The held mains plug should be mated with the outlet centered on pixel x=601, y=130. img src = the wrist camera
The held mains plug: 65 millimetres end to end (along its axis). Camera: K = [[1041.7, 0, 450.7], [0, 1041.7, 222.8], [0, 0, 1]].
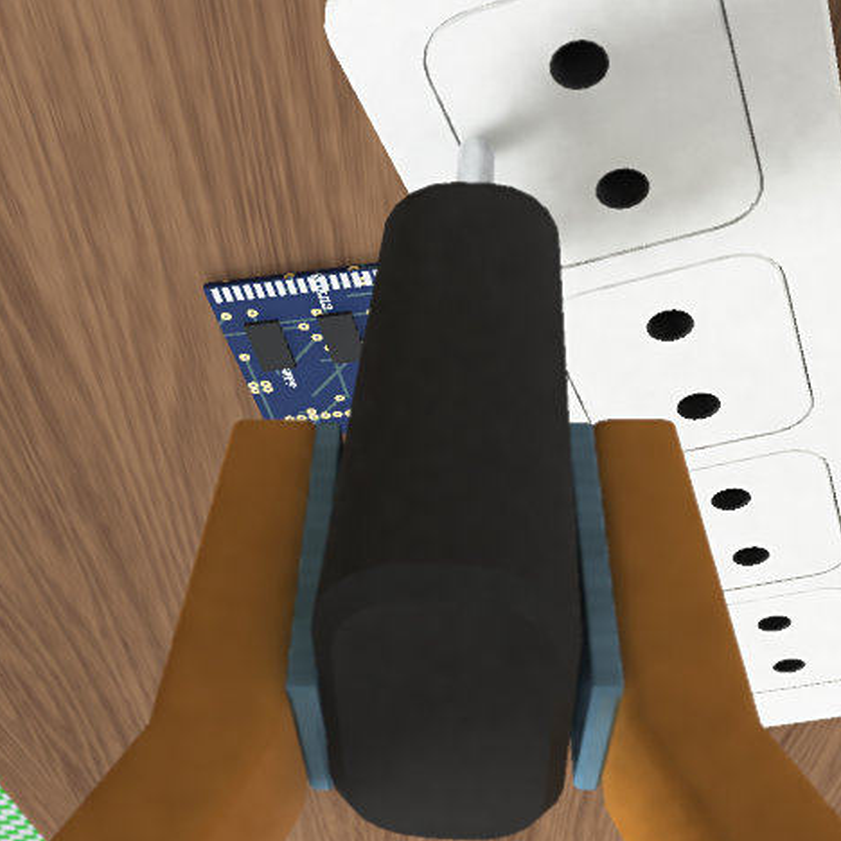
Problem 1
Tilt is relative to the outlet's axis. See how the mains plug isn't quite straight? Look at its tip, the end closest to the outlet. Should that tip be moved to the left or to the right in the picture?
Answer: Left

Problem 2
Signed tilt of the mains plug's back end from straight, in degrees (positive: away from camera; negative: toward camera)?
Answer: -8°

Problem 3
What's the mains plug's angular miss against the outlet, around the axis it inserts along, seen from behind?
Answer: 20 degrees clockwise

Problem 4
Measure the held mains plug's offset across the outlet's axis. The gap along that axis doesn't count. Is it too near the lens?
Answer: No

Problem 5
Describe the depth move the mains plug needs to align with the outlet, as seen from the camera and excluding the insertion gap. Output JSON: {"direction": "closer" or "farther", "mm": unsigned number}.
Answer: {"direction": "closer", "mm": 10.2}

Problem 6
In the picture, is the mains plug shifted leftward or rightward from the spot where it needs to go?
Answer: It's shifted leftward.

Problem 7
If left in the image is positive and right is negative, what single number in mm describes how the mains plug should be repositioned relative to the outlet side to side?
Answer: -15.8 mm
